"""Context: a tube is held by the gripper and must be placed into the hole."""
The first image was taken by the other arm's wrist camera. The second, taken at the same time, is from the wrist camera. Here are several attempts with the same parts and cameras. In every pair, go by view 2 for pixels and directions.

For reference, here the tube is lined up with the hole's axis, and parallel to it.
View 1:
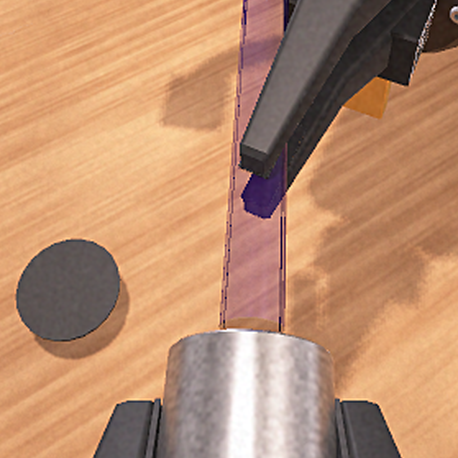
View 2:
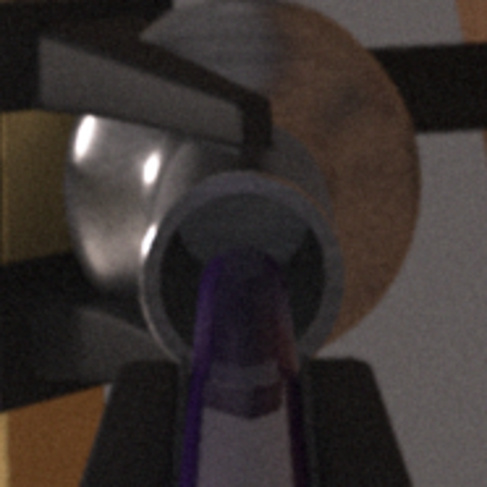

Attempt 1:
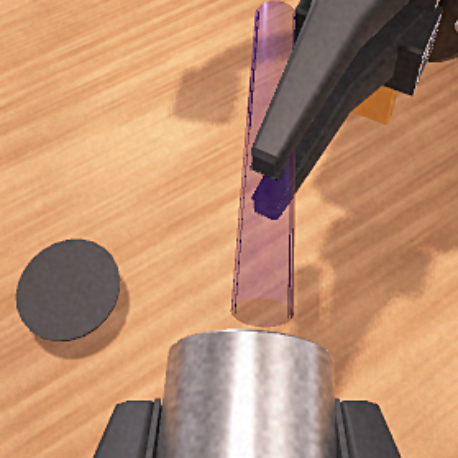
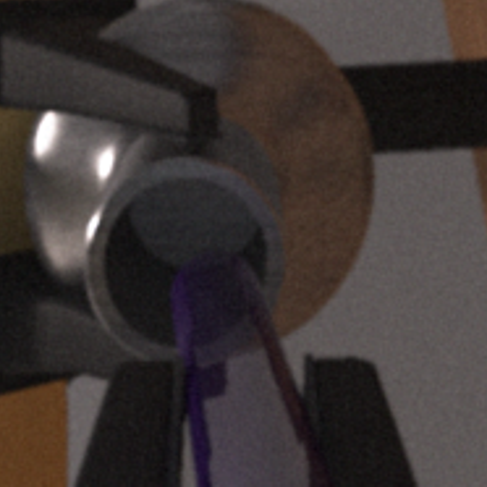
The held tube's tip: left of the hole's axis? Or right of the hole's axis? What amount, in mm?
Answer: Right, 4 mm

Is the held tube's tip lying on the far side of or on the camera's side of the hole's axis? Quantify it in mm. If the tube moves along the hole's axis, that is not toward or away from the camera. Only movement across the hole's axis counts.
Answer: Far side, 1 mm

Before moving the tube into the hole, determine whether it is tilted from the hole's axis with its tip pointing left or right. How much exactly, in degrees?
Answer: Left, 6 deg

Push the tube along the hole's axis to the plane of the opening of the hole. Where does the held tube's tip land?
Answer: (216, 273)

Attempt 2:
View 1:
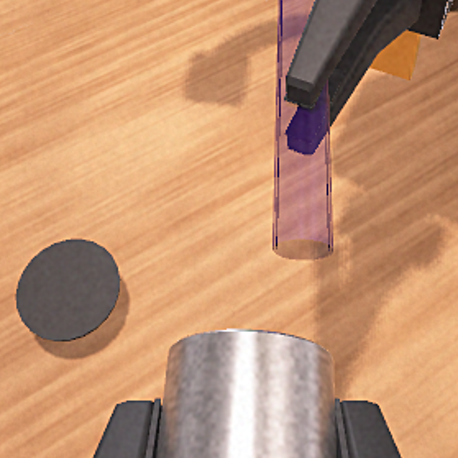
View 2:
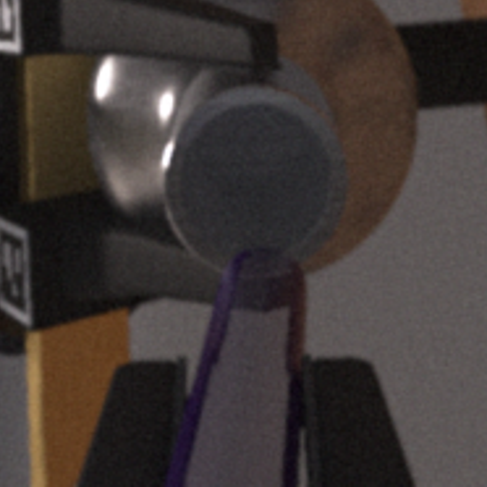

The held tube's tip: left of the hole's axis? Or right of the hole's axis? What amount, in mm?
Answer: 0 mm

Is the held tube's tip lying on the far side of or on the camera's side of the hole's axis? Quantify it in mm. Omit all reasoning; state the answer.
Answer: Far side, 8 mm

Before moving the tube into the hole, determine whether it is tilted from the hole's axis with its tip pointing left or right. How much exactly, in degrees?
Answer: Right, 5 deg

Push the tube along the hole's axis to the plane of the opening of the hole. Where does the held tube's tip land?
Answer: (260, 243)

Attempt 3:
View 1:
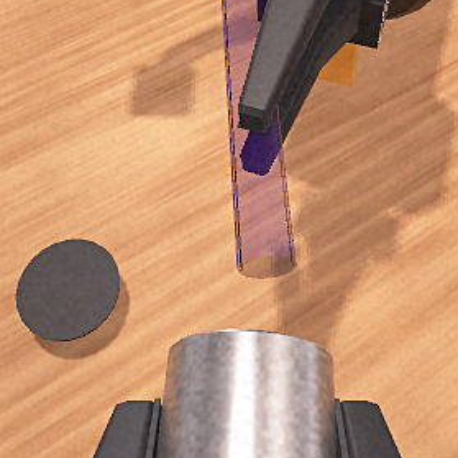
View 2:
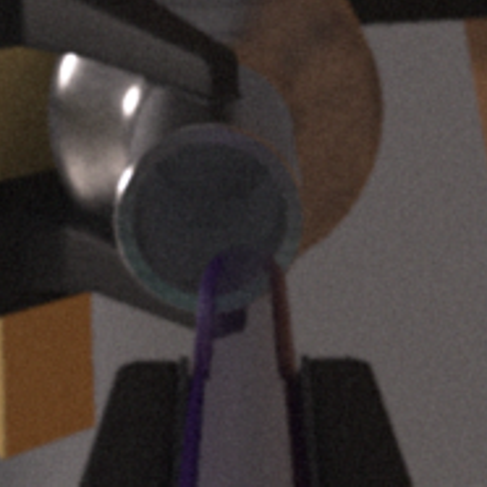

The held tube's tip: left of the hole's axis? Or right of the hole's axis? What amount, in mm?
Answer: Right, 4 mm

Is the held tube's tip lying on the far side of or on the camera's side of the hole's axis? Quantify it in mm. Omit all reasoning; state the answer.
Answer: Far side, 2 mm

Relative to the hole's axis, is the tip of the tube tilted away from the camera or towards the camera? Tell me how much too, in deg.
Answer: Away, 7 deg

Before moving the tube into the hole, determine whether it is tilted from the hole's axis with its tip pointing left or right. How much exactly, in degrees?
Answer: 0 deg

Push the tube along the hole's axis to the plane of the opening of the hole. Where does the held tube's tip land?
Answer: (242, 233)

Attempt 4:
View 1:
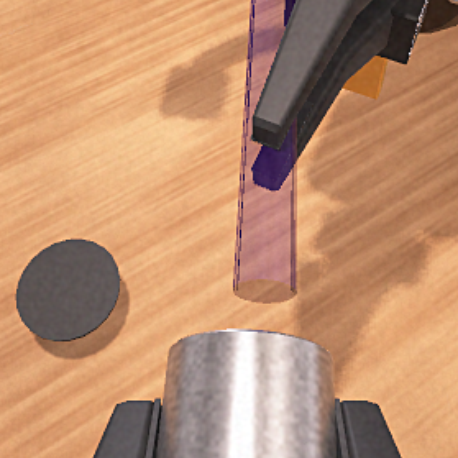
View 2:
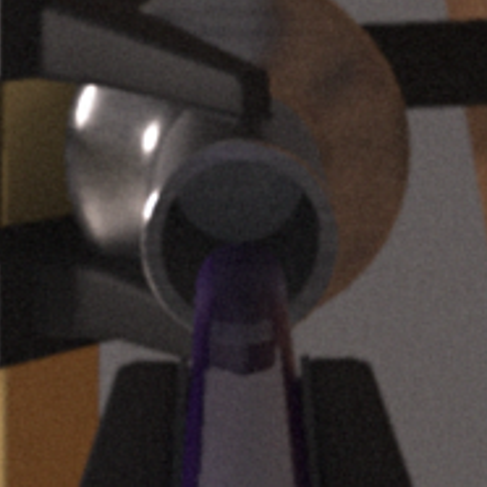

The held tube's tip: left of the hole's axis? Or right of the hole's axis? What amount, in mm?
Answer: 0 mm

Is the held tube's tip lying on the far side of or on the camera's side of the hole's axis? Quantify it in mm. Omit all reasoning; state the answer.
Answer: Far side, 2 mm

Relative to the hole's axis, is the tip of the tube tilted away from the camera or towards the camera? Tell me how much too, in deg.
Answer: 0 deg

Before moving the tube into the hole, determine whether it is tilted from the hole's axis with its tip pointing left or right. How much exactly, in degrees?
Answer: 0 deg

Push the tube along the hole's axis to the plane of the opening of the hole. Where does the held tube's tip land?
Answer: (239, 256)
